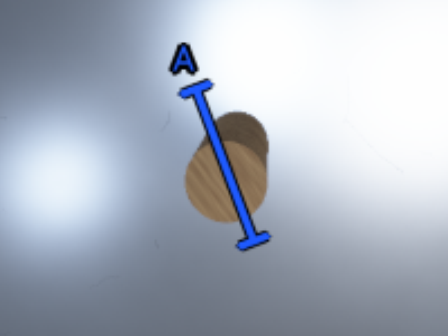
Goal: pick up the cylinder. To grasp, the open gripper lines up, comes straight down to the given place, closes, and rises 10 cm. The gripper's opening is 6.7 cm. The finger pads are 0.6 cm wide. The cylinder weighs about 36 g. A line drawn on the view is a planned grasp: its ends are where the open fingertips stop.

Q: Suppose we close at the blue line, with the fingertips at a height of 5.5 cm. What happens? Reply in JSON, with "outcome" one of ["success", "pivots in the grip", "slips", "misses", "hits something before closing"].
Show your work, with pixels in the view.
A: Open fingertips: [195, 89] and [253, 241]
Way in: clear.
The fingers overlap it by 2.6 cm from their tips.
Width at the pads: 3.0 cm
Once gripped, the pads press on it head-on.
Weight: about 36 g
Center of mass: [232, 160], 0.2 cm horizontally from the middle of where it's gripped
The pads can hold that.
Answer: {"outcome": "success"}
